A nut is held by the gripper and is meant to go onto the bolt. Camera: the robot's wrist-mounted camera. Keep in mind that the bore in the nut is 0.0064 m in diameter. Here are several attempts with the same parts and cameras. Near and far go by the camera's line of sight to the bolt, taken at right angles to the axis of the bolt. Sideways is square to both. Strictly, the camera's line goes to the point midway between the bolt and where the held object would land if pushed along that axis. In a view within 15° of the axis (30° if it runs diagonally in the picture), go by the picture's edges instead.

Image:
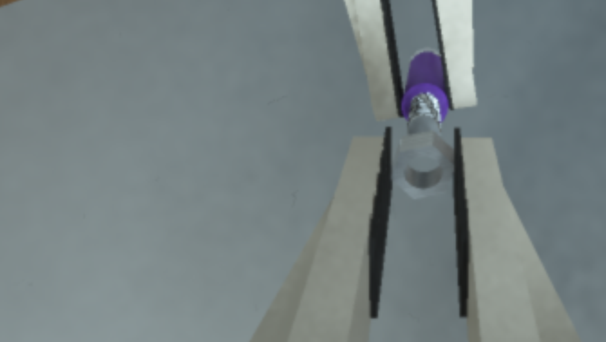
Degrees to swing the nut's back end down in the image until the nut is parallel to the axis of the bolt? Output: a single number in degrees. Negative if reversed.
-17

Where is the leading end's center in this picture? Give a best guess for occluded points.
[423, 156]

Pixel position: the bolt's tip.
[423, 131]

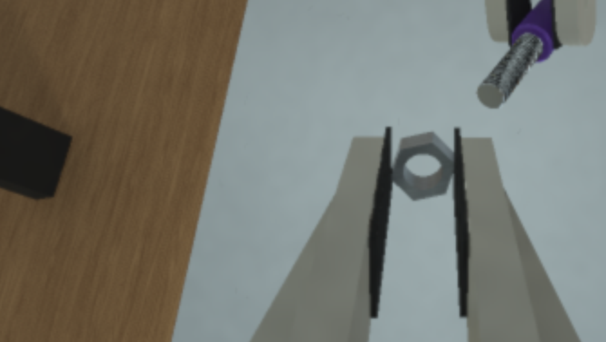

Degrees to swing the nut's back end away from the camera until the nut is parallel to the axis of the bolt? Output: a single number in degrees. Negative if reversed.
27

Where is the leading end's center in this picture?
[423, 159]

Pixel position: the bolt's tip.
[490, 96]

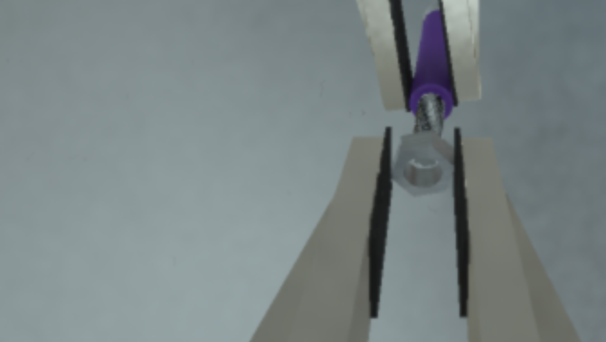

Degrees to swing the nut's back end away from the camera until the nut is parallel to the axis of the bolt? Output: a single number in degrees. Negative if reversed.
-9

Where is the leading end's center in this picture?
[424, 153]

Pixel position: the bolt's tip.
[426, 153]

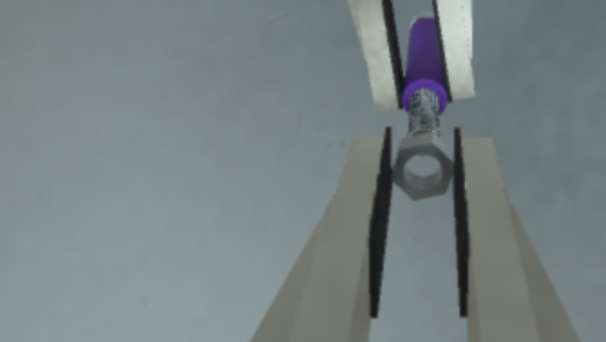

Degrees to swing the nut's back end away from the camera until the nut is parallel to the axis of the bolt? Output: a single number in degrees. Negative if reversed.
0

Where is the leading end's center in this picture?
[423, 159]

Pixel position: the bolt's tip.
[423, 143]

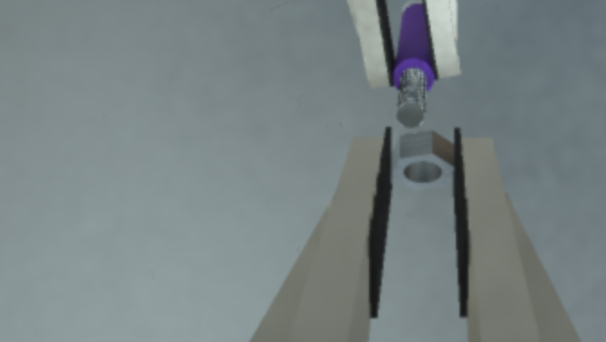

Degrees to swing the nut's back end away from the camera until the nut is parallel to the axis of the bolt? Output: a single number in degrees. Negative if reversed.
-30

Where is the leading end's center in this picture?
[422, 147]

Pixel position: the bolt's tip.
[410, 115]
